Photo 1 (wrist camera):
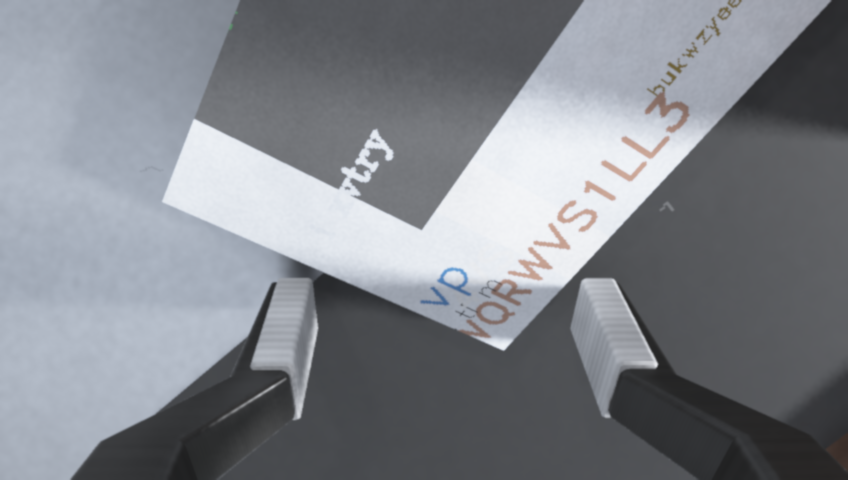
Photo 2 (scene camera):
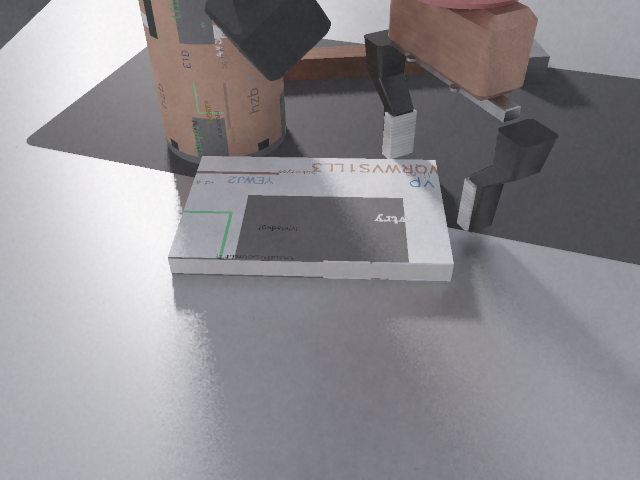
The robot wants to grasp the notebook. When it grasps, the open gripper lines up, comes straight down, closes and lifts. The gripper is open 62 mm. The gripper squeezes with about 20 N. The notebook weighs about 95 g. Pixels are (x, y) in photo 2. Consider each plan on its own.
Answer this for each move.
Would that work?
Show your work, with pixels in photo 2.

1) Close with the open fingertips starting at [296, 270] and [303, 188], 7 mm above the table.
Way in: a finger hits the notebook at [290, 175].
Answer: No.

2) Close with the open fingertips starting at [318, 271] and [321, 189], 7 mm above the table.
Way in: a finger hits the notebook at [308, 176].
Answer: No.
